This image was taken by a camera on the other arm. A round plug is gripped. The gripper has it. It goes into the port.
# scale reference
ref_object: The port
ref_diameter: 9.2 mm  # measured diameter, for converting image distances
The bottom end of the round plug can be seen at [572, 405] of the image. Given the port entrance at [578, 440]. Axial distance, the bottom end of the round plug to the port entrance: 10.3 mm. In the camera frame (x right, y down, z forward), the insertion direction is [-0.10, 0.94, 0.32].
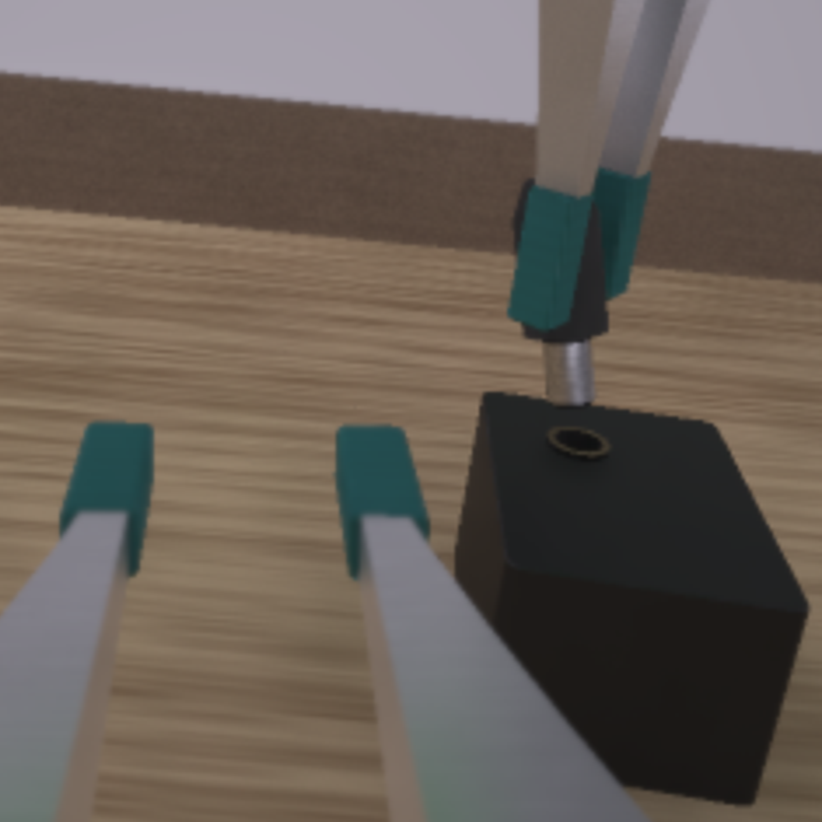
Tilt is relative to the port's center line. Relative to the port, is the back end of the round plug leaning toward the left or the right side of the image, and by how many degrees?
Toward the left side, 16 degrees

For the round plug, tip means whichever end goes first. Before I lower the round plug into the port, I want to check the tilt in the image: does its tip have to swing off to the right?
No

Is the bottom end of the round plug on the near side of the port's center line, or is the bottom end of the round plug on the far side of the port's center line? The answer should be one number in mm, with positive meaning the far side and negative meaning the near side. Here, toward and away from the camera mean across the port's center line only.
-7.5

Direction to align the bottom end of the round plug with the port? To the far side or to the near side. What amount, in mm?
7.5 mm to the far side

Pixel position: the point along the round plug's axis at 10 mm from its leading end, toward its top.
[567, 353]

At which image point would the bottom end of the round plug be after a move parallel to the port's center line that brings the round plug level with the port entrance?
[562, 454]

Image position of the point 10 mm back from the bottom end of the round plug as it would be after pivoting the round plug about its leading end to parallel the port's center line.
[581, 356]

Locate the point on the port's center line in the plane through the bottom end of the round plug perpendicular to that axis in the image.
[588, 392]
